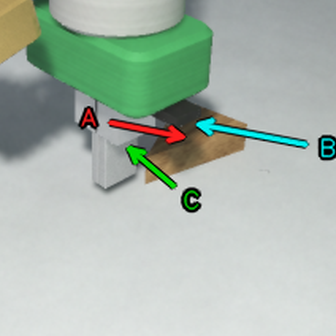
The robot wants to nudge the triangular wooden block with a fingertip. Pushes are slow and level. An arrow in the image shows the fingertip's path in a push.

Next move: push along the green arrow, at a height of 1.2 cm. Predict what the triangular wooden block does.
It slides, and turns clockwise by about 35° (seen from above).
